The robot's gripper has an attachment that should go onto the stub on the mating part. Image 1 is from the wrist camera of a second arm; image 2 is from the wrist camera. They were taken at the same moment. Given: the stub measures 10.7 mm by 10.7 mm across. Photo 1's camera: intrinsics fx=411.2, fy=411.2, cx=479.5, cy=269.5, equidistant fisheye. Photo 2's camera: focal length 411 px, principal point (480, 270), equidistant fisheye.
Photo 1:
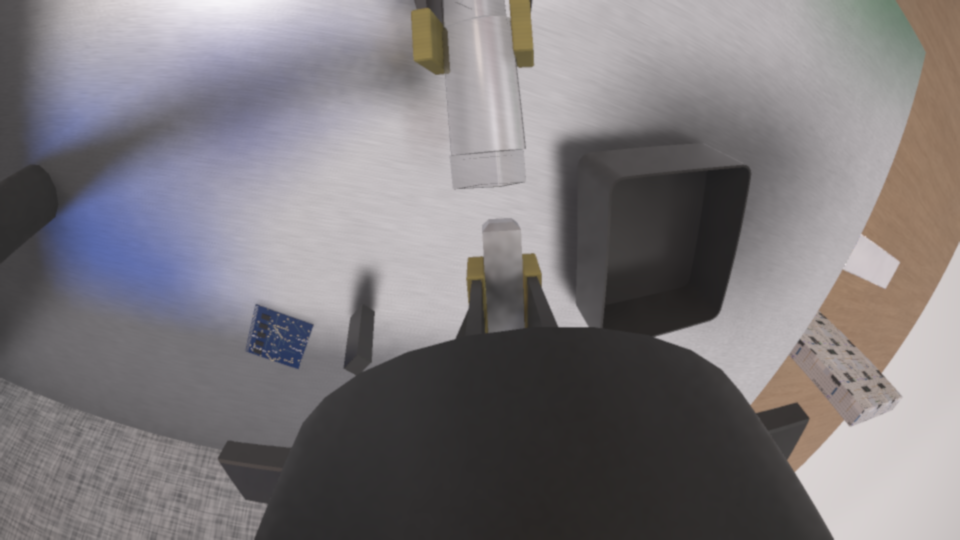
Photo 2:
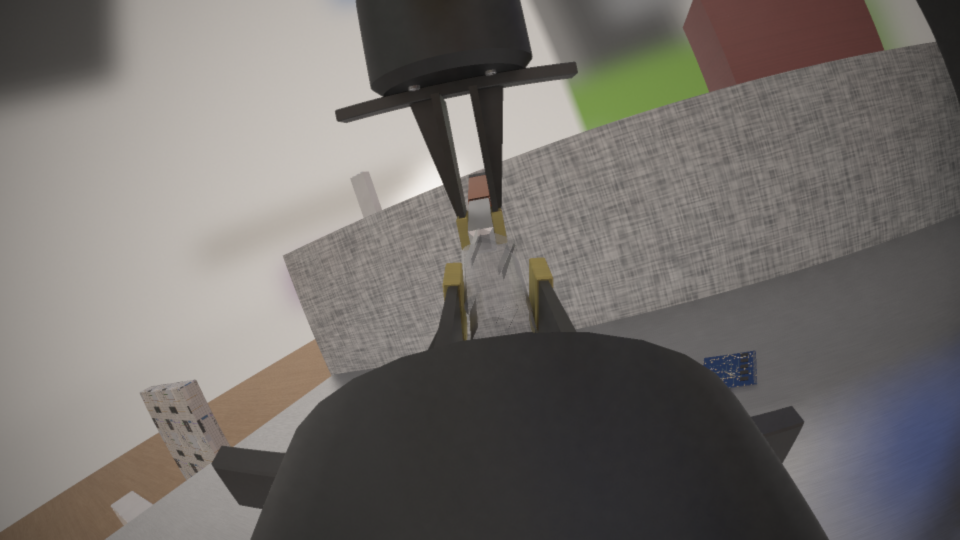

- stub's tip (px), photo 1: (500, 220)
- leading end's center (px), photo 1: (490, 185)
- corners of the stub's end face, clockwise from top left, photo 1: (488, 219), (511, 217), (513, 221), (488, 223)
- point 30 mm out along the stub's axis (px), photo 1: (494, 115)
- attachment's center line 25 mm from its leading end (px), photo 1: (482, 98)
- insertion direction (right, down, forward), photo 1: [0.06, 0.95, 0.29]
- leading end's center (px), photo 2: (489, 250)
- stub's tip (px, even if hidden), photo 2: (482, 242)
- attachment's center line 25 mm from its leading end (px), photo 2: (494, 279)
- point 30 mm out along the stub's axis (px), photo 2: (484, 271)
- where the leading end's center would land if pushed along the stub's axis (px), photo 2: (488, 242)
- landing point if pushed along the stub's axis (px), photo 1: (492, 220)

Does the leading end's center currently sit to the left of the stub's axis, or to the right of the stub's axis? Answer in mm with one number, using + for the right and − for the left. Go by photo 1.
-2.3

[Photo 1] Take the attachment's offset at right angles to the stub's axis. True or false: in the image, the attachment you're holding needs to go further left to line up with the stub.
False

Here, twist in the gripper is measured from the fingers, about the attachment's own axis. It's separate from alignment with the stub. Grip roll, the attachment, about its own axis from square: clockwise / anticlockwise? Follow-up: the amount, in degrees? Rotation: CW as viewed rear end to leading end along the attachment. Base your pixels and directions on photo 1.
23° clockwise

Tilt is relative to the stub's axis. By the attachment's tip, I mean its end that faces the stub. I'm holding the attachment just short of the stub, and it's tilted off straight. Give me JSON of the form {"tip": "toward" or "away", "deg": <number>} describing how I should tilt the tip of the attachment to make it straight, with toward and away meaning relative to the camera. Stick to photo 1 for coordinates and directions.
{"tip": "away", "deg": 2}

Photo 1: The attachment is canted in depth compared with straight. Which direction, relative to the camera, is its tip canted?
Toward the camera

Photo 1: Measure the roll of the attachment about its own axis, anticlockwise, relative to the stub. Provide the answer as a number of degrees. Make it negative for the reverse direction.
-31

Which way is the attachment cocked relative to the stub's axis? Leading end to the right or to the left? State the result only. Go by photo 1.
right

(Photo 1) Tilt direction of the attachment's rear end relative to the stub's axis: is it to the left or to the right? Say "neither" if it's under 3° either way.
neither

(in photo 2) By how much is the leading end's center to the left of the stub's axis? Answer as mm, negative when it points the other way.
-2.3

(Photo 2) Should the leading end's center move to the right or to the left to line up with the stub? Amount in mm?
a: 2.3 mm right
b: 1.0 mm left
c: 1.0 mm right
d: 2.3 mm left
d
